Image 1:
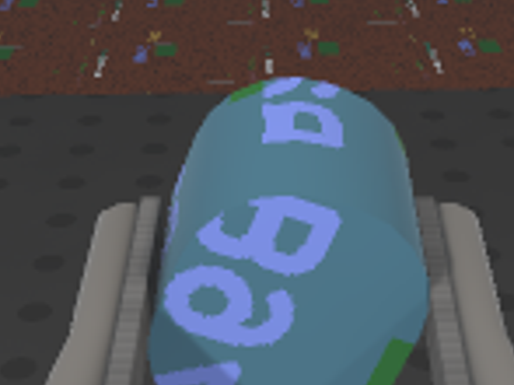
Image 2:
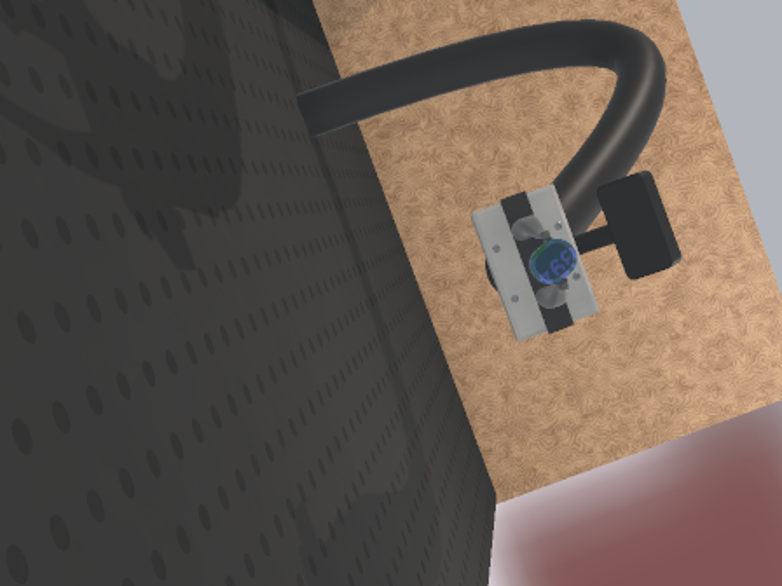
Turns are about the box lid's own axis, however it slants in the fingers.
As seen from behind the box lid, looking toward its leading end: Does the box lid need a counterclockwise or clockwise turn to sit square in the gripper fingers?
counterclockwise
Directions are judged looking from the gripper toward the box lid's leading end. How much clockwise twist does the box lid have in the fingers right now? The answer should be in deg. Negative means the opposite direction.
21.2
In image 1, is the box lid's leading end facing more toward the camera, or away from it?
away
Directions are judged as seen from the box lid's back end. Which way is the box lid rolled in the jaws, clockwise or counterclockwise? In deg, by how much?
21.2° clockwise
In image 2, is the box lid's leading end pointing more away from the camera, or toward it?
toward
